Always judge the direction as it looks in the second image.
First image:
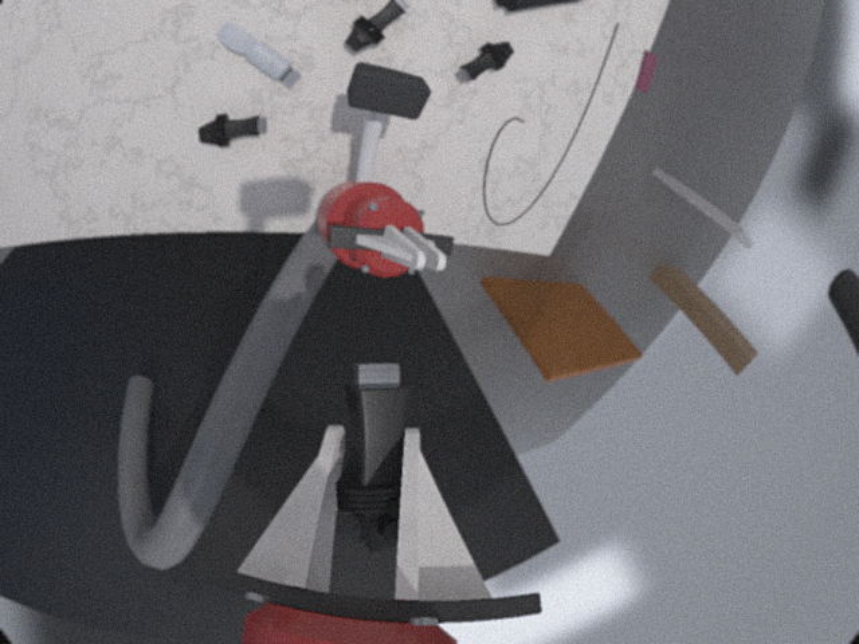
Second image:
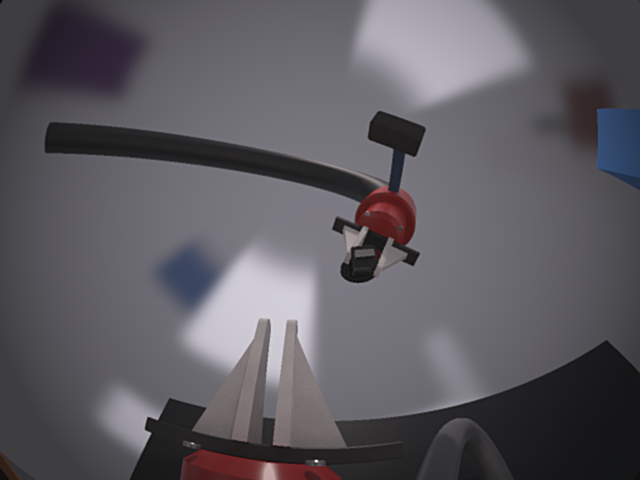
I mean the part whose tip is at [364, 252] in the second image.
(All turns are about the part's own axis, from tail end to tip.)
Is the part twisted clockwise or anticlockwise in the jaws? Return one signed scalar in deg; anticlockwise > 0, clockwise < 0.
31
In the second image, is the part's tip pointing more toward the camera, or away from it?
toward
